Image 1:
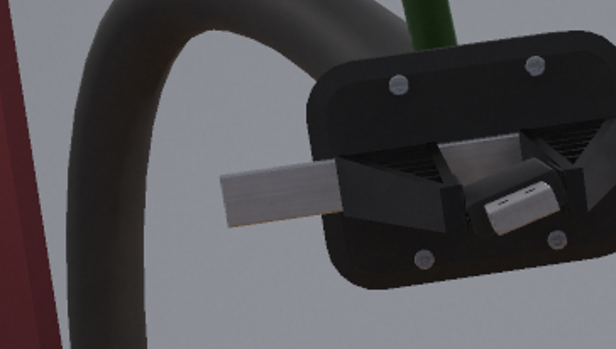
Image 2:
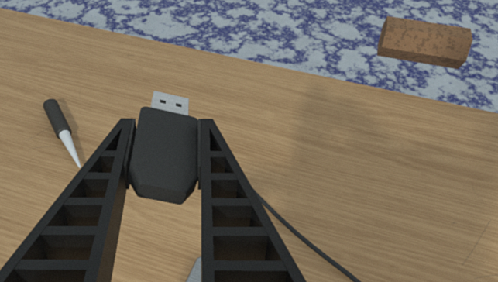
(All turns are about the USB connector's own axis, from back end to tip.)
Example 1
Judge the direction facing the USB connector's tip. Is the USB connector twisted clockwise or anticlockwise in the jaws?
anticlockwise
